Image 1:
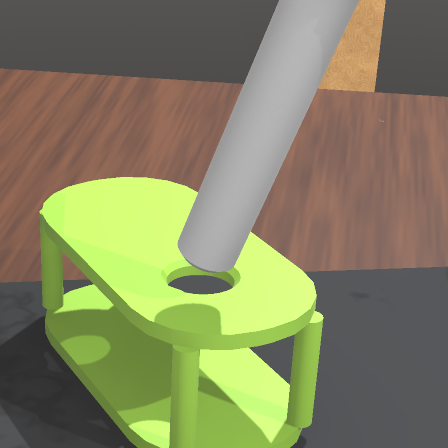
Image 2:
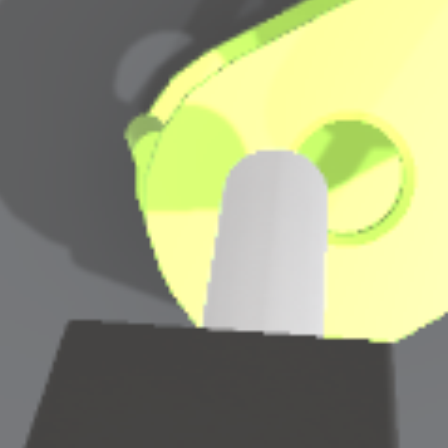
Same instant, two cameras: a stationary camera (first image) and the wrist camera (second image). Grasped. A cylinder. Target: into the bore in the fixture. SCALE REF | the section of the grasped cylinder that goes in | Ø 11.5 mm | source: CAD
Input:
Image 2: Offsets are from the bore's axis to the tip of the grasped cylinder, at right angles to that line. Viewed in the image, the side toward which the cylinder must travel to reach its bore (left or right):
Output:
Right
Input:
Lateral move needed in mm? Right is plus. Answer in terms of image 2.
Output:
9.5 mm
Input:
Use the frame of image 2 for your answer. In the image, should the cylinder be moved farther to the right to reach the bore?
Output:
Yes
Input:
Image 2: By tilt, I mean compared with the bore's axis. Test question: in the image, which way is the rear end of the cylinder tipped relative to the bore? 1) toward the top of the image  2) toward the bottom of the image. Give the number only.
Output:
2
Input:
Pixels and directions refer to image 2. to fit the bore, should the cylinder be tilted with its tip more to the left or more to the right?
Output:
left
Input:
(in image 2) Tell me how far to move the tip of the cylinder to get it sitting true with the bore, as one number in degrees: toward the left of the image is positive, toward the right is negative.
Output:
9°
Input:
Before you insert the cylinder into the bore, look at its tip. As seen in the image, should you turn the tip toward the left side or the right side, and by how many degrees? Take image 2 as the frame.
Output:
The left side, 9 degrees
